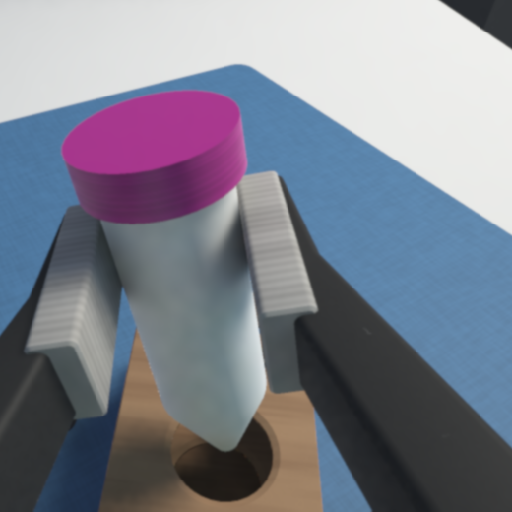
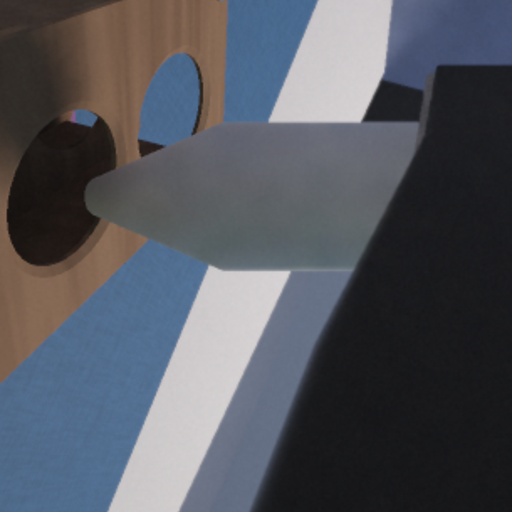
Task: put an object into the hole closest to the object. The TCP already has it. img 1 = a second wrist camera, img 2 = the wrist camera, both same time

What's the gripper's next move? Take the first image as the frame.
Swing the object's rear end 14° right and 3° to the near side, pivoting on its tip. Move the object 0.7 mm left and 0.7 mm to the near side. Then guide it straight in.
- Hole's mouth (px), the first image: (222, 448)
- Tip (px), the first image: (226, 440)
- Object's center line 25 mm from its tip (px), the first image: (211, 378)
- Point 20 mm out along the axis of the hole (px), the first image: (229, 408)
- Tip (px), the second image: (96, 196)
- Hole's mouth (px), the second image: (73, 189)
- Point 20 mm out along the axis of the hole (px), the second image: (188, 218)
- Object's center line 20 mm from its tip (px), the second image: (212, 196)
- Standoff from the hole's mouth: 3.5 mm
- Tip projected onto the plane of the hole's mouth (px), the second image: (76, 191)
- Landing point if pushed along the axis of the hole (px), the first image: (225, 446)
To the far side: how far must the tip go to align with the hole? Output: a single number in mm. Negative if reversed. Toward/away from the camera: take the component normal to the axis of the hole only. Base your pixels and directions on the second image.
-0.9
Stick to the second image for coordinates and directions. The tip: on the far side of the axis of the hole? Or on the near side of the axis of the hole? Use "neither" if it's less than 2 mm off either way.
neither
